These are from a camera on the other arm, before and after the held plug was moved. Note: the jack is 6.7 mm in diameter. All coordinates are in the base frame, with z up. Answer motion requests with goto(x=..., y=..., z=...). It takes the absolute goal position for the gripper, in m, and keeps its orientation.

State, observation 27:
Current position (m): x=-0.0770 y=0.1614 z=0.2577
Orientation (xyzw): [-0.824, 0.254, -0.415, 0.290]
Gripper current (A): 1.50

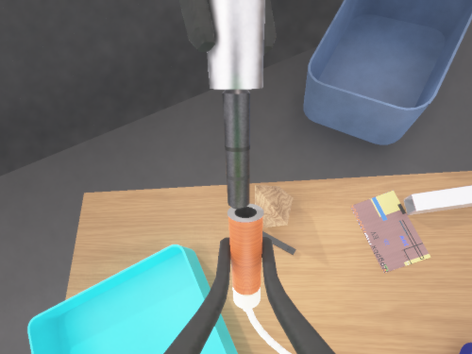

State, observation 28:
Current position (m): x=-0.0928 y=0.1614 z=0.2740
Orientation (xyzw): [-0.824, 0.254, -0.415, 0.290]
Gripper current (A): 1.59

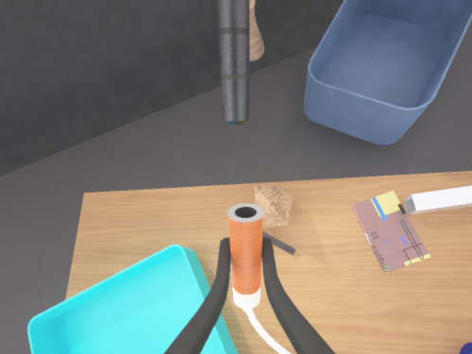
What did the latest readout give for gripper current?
1.59 A

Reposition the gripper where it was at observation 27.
goto(x=-0.0770, y=0.1614, z=0.2577)
